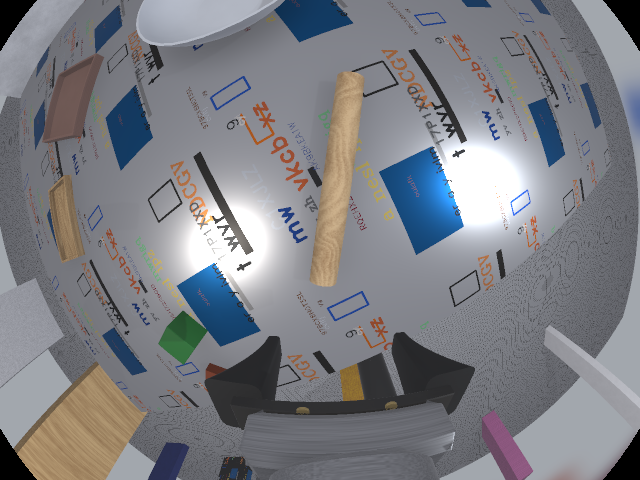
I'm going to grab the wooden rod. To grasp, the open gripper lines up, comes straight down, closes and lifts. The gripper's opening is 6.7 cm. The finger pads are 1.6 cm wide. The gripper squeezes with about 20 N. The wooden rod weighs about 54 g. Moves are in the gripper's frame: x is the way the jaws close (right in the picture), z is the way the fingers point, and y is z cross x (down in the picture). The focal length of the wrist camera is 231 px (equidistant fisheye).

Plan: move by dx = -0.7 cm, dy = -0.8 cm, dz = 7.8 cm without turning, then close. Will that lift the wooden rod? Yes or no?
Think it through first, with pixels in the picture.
Open fingertips: (284, 283) and (360, 282)
Their height above the table: 2.2 cm
Way in: clear.
The fingers overlap it by 0.3 cm from their tips.
They meet a corner or a slope.
That's too steep for friction to hold.
Answer: No

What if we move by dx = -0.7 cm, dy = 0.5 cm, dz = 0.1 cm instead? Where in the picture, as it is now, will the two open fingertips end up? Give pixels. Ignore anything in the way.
(270, 350) and (380, 348)

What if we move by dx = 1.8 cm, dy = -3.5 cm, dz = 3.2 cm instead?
(310, 273) and (409, 270)
